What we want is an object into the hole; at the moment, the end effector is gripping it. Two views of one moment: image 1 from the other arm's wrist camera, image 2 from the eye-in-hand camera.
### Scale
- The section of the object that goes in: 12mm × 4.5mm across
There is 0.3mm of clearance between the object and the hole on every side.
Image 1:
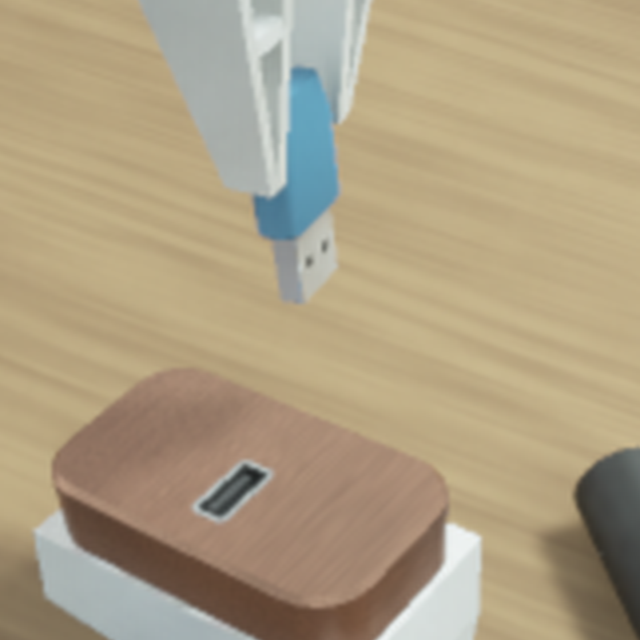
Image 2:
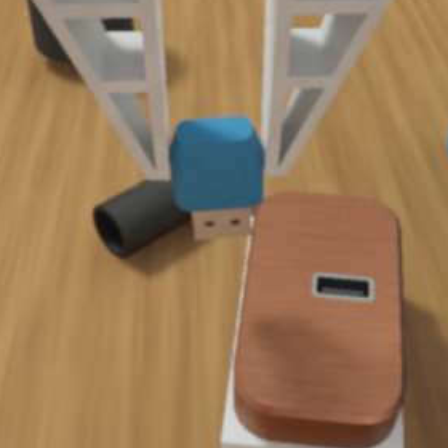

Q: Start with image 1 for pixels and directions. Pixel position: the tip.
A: (309, 284)
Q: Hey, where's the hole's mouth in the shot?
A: (233, 490)
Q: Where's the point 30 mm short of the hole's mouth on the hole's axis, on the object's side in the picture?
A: (209, 335)
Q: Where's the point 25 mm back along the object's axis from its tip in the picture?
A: (288, 132)
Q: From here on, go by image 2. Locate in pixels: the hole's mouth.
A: (343, 287)
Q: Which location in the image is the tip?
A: (223, 229)
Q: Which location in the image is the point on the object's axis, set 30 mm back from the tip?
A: (214, 136)
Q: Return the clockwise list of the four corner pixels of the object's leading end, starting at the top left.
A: (195, 223), (250, 219), (251, 236), (195, 240)
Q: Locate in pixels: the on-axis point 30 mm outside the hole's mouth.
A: (358, 202)
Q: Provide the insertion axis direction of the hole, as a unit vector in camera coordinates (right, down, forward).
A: [-0.01, 0.66, 0.75]
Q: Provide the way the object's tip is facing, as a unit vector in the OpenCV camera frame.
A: [0.03, 0.59, 0.81]
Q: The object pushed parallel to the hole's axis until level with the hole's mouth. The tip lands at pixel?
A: (224, 287)
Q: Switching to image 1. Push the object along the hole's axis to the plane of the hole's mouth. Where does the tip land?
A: (318, 391)
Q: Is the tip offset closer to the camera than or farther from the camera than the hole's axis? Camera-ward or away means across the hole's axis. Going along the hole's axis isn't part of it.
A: Farther
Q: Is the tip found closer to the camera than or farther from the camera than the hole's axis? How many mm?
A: Farther, 23.1 mm
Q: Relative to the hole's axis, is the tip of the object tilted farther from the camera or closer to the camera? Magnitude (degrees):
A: Closer, 5 deg
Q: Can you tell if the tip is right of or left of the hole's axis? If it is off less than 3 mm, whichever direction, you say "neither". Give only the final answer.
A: Right
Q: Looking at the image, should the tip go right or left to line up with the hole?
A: Left
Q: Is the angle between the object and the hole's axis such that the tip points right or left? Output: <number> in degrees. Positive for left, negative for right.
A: -3
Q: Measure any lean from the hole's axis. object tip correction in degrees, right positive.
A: -3
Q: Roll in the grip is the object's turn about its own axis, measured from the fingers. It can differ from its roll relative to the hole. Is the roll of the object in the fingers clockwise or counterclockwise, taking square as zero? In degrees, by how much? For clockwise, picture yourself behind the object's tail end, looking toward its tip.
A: 0 deg
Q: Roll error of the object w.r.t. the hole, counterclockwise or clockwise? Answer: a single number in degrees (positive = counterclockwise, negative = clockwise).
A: 10
